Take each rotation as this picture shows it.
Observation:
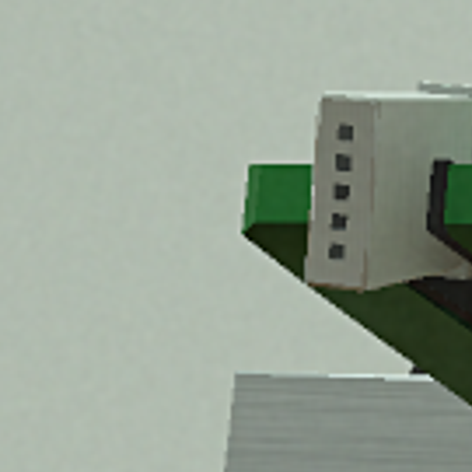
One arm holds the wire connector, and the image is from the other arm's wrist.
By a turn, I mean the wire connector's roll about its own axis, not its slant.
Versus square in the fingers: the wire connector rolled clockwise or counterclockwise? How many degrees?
Clockwise, 5.2 deg
